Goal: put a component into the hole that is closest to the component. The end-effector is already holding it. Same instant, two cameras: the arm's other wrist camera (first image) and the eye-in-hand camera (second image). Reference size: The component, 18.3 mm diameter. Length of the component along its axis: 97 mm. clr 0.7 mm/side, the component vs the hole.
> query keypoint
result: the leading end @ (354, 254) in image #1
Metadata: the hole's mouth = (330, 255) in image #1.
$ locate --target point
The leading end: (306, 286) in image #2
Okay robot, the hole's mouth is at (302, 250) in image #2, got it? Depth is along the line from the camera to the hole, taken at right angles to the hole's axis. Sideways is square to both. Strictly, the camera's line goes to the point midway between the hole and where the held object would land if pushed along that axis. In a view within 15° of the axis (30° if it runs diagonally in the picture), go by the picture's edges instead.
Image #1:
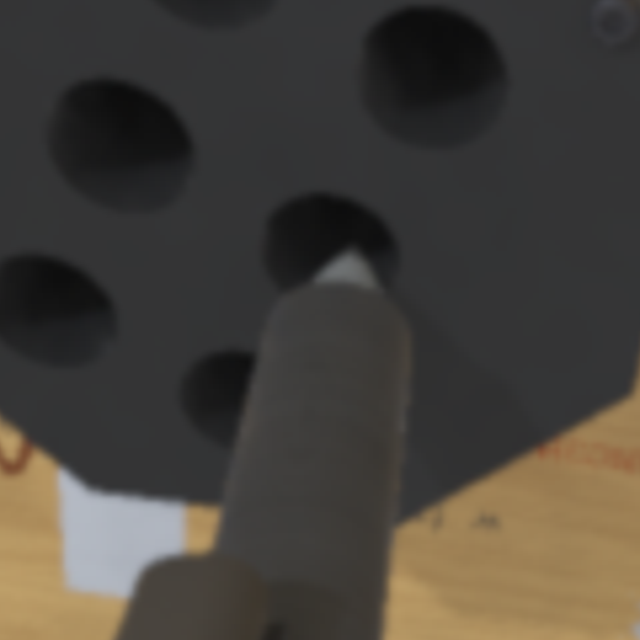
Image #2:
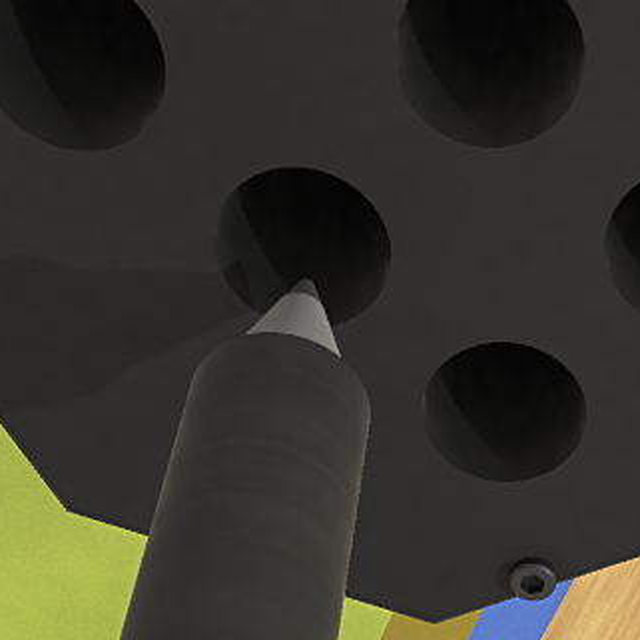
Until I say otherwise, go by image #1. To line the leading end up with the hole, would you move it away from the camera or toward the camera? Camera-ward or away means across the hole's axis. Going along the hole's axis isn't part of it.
away
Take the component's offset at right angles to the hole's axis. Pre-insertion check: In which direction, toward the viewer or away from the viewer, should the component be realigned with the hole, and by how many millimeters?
Away from the viewer, 2 mm
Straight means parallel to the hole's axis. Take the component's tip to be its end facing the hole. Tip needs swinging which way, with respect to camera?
Toward the camera.
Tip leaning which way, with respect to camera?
Away from the camera.
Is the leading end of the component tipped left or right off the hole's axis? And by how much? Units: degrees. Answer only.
left, 3°
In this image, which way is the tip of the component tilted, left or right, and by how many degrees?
Left, 3 degrees
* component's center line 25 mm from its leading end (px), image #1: (337, 353)
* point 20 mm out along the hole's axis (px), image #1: (305, 335)
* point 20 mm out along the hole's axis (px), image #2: (277, 343)
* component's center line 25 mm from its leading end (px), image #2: (277, 422)
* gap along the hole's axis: 1 mm
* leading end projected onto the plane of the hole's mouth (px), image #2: (307, 280)
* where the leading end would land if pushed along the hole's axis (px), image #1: (355, 249)
